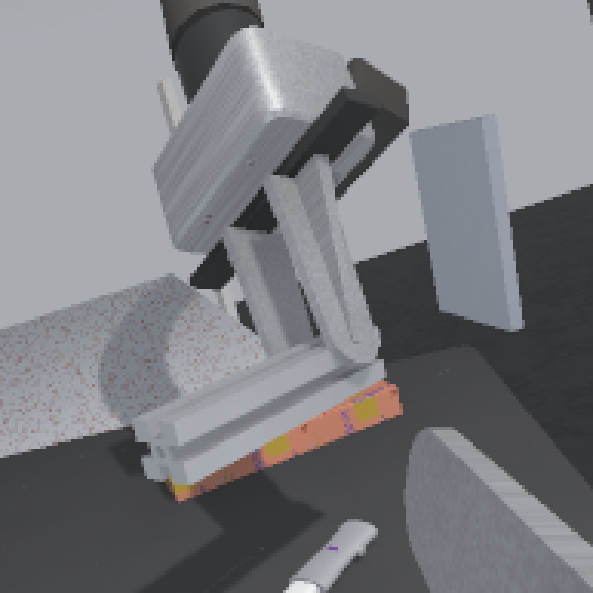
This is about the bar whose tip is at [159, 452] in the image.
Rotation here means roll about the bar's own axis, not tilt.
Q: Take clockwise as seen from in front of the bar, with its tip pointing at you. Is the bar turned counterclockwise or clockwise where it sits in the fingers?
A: clockwise

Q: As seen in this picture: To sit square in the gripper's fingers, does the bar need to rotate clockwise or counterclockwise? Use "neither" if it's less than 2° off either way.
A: counterclockwise

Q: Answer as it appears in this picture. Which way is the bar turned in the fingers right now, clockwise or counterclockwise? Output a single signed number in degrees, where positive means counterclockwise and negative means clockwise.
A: -30

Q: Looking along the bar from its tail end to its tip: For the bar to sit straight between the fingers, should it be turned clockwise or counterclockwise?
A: clockwise
